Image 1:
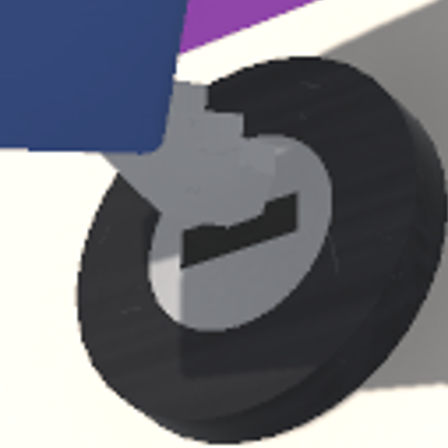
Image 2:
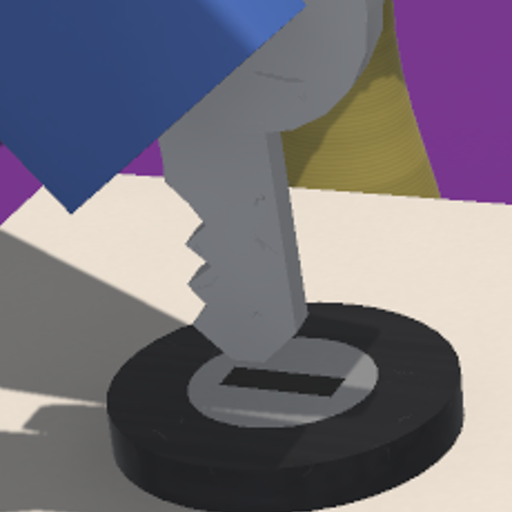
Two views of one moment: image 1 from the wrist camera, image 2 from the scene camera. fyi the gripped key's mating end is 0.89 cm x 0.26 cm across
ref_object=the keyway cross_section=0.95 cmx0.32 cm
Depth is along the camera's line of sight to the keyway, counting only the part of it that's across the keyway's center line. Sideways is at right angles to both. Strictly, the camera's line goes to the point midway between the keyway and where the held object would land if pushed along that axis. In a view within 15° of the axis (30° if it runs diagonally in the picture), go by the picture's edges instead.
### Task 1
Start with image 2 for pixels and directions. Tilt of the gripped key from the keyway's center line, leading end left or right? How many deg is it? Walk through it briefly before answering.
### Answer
Leading end at [254, 352]
20 mm back along its center line: [216, 125]
If it were straight, that would be at [228, 112]
The difference has a component of 12.8 px left
At about 13.47 px/mm, that's 12.8 / 13.47 = 1.0 mm
Its back end leans asin(1.0 / 20) = 3° that way, so its leading end points right
Final answer: right, 3°

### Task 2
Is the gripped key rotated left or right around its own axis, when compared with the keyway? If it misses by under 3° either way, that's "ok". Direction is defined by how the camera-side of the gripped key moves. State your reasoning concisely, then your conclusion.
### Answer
Across its leading end, its midline runs from [238, 350] to [270, 353]
Matched to the keyway, that would run from [238, 350] to [269, 353]
So it's rolled about 1° right
Final answer: ok

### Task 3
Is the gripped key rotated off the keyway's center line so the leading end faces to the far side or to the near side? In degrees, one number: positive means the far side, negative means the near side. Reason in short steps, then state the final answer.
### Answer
Leading end at [254, 352]
20 mm back along its center line: [216, 125]
If it were straight, that would be at [228, 112]
The difference has a component of 9.6 px to the near side
At about 5.18 px/mm, that's 9.6 / 5.18 = 1.9 mm
Its back end leans asin(1.9 / 20) = 5° that way, so its leading end points to the far side
Final answer: +5

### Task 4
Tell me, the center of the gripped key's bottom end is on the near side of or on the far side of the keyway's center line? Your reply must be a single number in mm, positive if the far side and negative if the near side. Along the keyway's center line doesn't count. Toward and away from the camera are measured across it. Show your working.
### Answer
Image 2: leading end at [254, 352], keyway at [282, 381]
Image 1: leading end at [245, 205], keyway at [238, 231]
Let g be the gap along the axis, d the offset away from image 2's camera, and s the offset to the right in image 2
s ≈ -1.9 mm
In image 2 it looks 2.5 mm out along the axis: 0.89 g + 0.46 d = 2.5
In image 1 it looks 0.7 mm out along the axis: 0.72 g - 0.67 d + 0.19 s = 0.7
Solving: g = 2.3 mm, d = 0.9 mm
Final answer: +0.9
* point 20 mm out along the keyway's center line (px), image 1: [61, 84]
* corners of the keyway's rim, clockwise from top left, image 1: [181, 231], [297, 191], [297, 231], [180, 270]
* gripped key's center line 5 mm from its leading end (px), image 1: [204, 163]
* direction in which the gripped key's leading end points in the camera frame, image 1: [0.60, 0.59, 0.54]
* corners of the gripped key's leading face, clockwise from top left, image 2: [244, 341], [275, 344], [264, 362], [232, 359]
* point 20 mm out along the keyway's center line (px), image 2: [257, 144]
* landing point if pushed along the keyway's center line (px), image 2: [257, 379]
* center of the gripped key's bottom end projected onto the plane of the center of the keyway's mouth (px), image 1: [265, 222]
